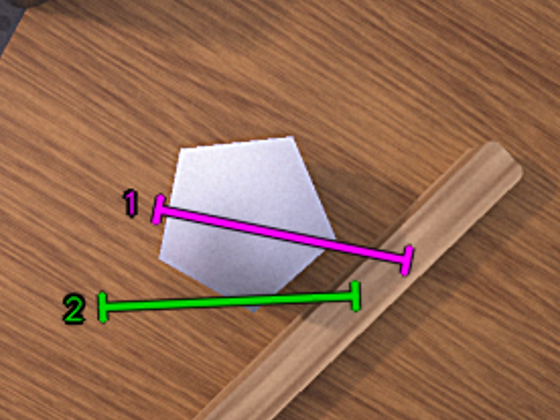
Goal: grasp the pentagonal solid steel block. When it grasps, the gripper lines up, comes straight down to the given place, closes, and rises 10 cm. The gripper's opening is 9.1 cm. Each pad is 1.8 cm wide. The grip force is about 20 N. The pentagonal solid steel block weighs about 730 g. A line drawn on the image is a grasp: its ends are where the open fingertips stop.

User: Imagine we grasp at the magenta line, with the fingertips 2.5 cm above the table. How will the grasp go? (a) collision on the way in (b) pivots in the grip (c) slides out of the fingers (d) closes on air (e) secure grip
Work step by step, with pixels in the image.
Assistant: Open fingertips: (158, 209) and (406, 260)
Way in: clear.
The fingers overlap it by 1.5 cm from their tips.
Width at the pads: 5.5 cm
Once gripped, the pads press on it head-on.
Weight: about 730 g
Center of mass: (241, 222), 0.2 cm horizontally from the middle of where it's gripped
The pads can hold that.
Answer: e
